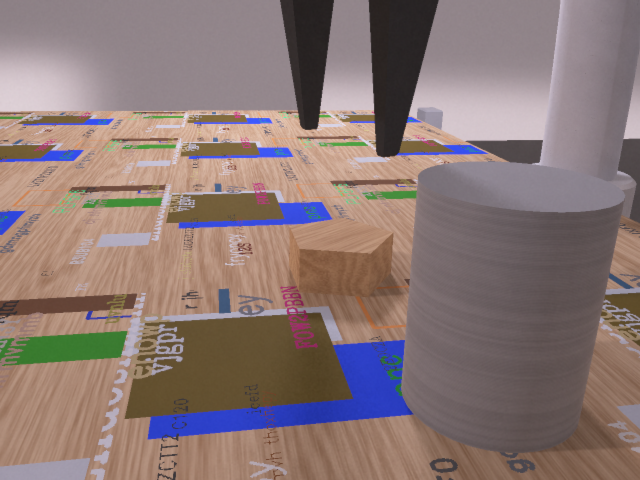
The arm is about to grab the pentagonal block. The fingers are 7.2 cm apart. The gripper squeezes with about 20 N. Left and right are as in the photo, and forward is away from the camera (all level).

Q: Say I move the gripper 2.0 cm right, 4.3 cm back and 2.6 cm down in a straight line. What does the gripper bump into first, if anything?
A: The plastic cylinder
